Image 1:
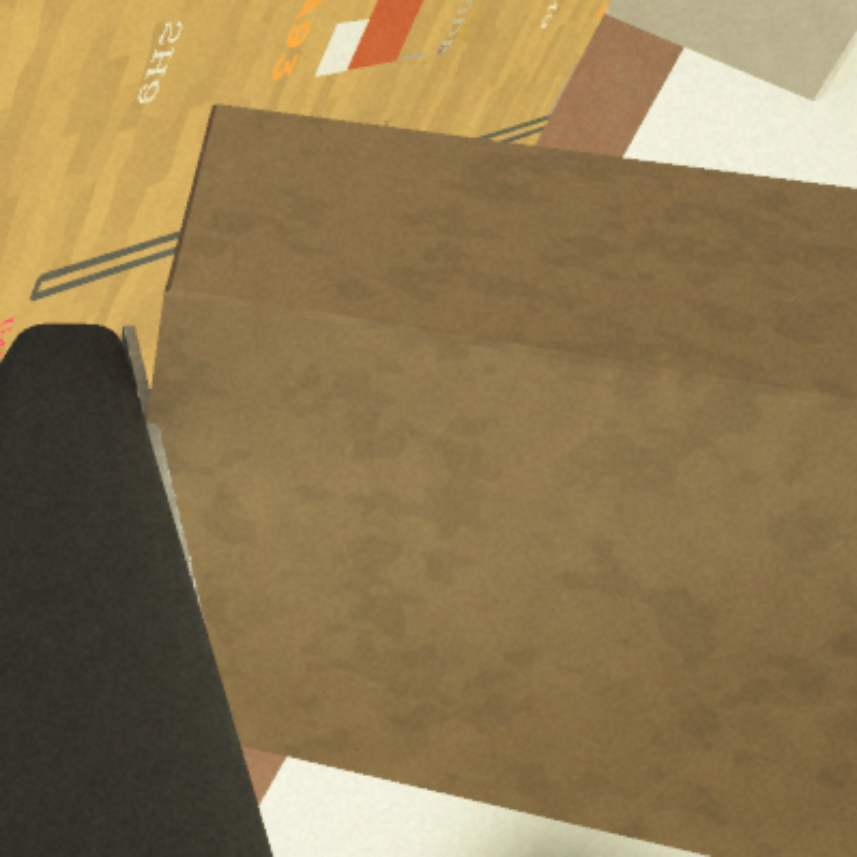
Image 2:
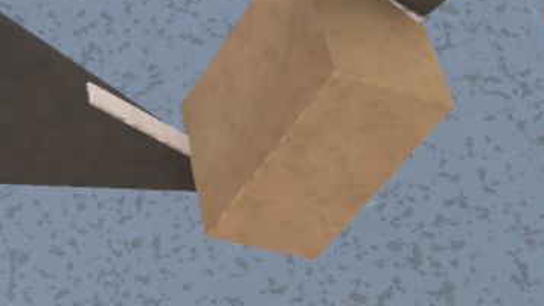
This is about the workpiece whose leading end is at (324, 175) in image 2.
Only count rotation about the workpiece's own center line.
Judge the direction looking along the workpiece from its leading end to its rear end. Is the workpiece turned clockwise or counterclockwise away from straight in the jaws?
Counterclockwise
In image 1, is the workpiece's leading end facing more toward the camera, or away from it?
Away
